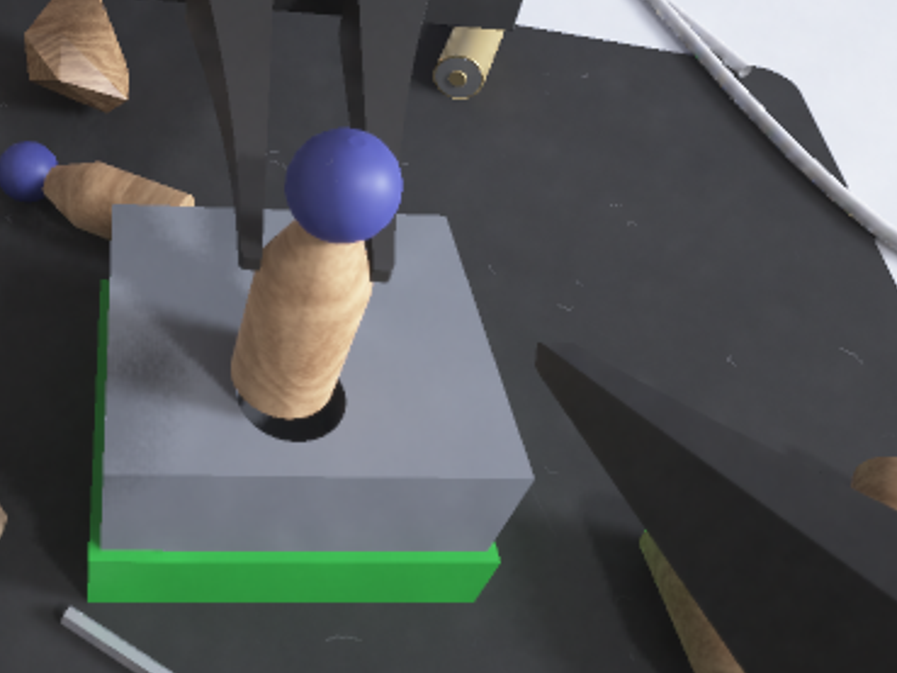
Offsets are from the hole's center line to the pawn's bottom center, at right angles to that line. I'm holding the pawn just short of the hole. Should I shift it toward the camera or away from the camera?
I should shift it toward the camera.
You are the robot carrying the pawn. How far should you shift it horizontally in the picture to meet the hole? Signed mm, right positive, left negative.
+3 mm
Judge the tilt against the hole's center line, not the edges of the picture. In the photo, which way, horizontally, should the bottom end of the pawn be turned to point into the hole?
Right
